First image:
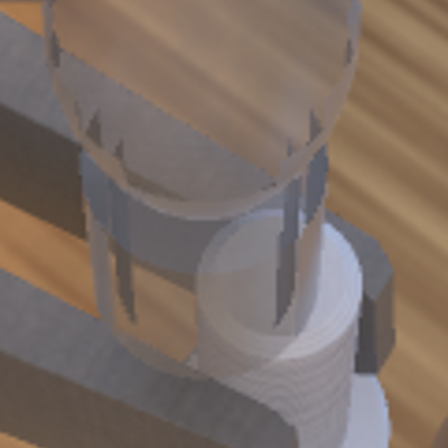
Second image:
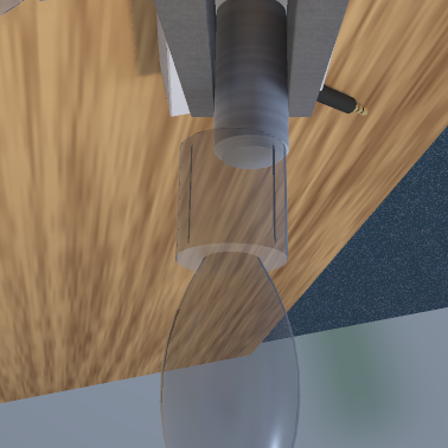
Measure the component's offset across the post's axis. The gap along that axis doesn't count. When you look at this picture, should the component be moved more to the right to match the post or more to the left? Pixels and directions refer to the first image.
right

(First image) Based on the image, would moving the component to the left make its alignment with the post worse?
Yes

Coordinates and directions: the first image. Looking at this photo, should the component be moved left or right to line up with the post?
It should be moved right.
